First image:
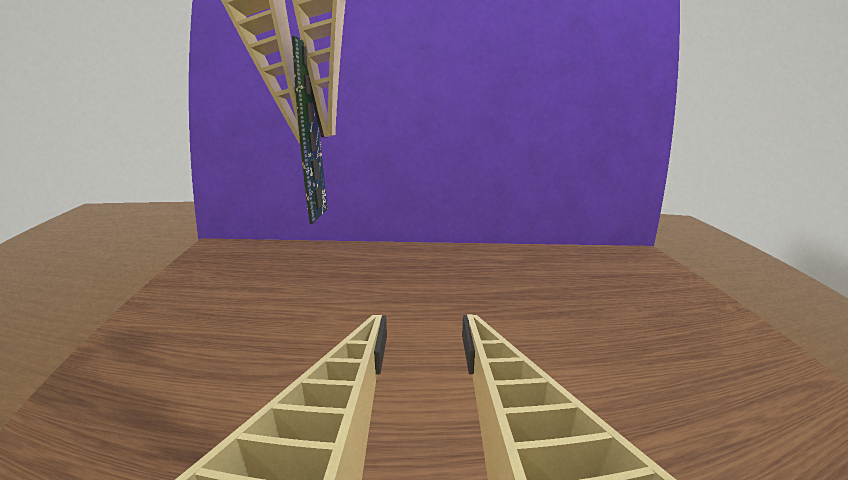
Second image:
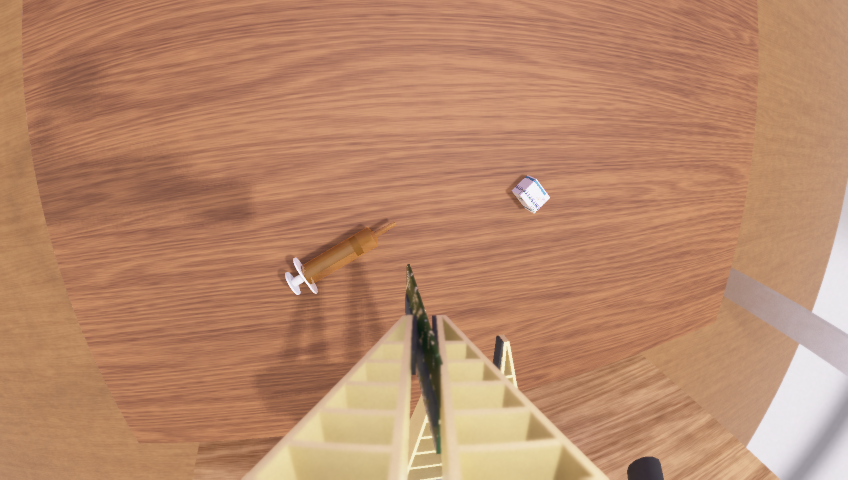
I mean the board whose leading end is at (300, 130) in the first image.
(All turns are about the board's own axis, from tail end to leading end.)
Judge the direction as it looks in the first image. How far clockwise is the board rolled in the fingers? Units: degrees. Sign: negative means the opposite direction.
8.8
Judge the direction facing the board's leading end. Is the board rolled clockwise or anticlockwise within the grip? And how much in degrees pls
clockwise, 8.8°
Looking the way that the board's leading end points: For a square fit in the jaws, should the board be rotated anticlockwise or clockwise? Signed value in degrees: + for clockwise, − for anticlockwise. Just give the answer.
8.8
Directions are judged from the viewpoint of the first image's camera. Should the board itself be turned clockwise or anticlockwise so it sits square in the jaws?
anticlockwise
